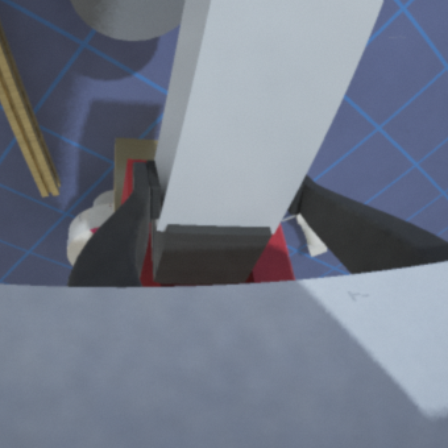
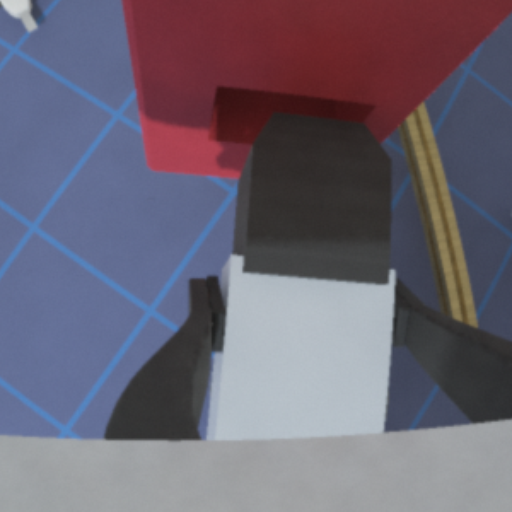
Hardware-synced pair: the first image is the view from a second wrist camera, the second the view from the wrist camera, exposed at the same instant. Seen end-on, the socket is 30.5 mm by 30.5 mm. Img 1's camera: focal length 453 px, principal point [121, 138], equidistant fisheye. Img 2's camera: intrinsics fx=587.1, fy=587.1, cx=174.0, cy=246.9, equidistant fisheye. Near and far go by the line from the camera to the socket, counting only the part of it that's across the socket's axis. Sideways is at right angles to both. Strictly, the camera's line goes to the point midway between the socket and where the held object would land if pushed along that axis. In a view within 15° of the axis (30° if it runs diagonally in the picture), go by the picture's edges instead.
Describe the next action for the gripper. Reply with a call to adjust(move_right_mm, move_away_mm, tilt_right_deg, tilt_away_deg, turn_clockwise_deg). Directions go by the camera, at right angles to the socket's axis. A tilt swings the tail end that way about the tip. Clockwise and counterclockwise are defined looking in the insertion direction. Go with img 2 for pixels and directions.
adjust(-5.5, -1.5, 0, 0, 0)
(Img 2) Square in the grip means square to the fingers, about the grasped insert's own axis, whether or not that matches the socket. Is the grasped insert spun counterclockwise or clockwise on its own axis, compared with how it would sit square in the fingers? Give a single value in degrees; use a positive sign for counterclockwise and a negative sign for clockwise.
0
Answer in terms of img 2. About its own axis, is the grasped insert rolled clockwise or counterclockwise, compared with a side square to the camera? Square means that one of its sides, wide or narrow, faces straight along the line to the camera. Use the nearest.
clockwise
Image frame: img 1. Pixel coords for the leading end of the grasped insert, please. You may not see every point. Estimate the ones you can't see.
[189, 259]
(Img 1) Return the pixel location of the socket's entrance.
[206, 262]
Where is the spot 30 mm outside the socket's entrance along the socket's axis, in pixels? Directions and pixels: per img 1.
[232, 202]
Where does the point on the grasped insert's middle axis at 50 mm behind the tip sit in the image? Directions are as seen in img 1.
[232, 142]
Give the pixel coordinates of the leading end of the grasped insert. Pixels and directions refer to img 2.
[309, 133]
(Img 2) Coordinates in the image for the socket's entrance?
[284, 123]
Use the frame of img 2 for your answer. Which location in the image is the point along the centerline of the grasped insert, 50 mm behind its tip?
[295, 376]
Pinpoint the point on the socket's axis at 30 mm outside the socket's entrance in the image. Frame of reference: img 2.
[276, 266]
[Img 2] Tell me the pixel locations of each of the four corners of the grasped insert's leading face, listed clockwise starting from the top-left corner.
[274, 112], [364, 123], [340, 151], [260, 142]
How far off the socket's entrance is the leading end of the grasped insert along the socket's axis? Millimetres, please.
1 mm
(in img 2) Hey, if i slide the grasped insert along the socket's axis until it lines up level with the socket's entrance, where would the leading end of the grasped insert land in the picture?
[310, 127]
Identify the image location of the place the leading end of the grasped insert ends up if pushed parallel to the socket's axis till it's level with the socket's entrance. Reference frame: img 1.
[188, 261]
